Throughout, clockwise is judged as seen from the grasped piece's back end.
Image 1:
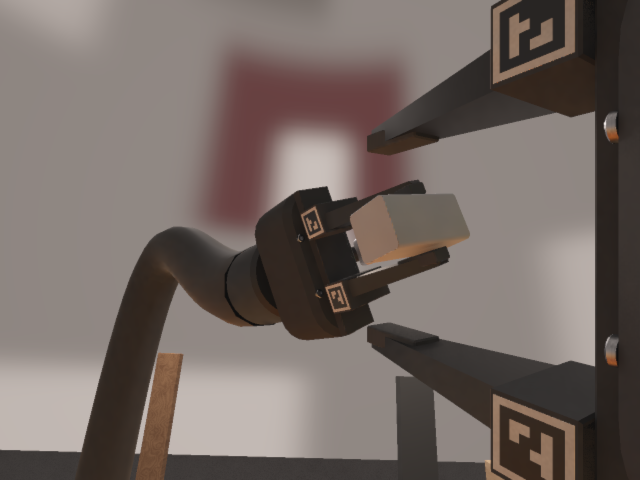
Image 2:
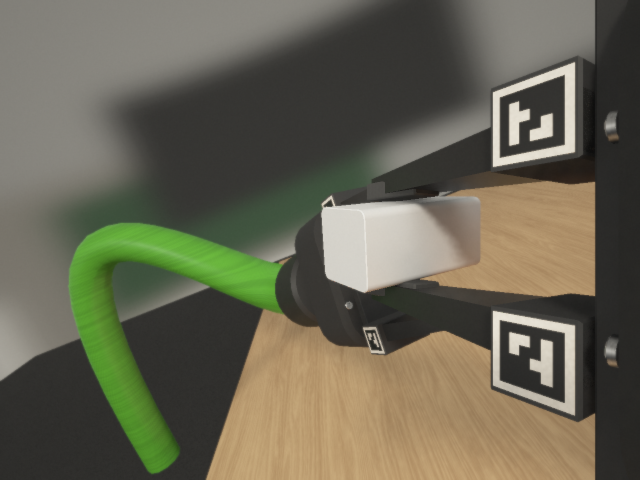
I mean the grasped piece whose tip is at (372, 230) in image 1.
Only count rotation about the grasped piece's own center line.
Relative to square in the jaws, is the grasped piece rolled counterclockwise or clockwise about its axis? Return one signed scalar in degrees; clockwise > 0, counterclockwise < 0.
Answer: 6
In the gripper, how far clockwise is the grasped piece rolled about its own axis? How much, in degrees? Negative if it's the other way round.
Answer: 6
